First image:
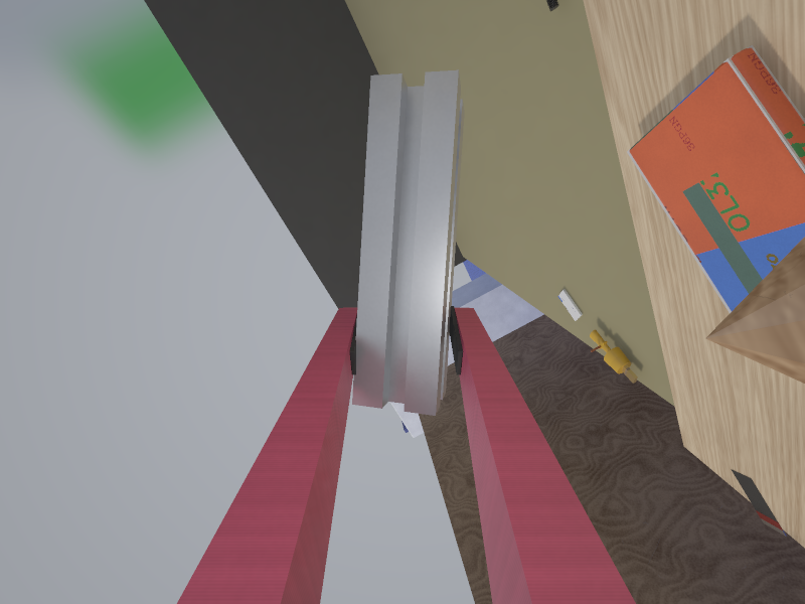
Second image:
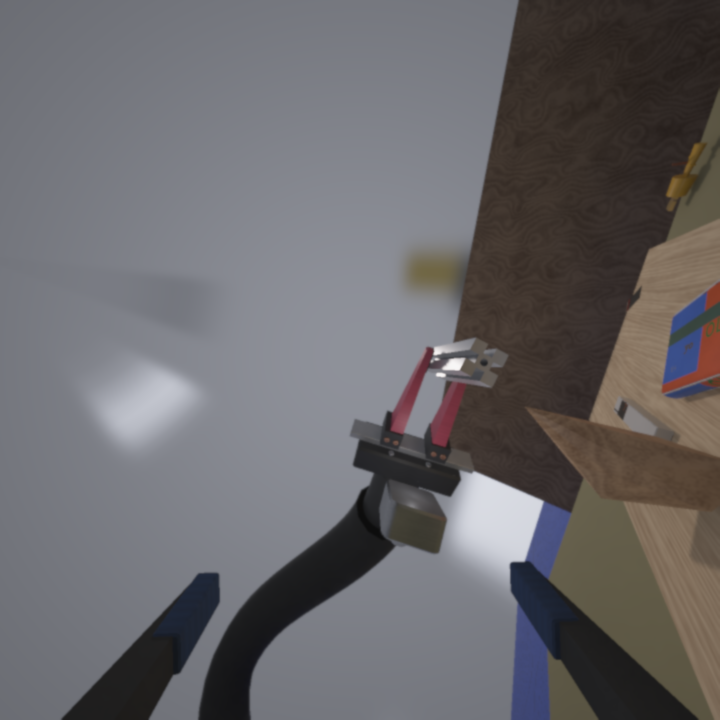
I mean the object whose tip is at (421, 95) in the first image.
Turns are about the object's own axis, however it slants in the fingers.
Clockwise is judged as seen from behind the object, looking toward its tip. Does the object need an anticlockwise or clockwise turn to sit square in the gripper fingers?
Clockwise

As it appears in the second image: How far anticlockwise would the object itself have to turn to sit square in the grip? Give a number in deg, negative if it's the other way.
12.5
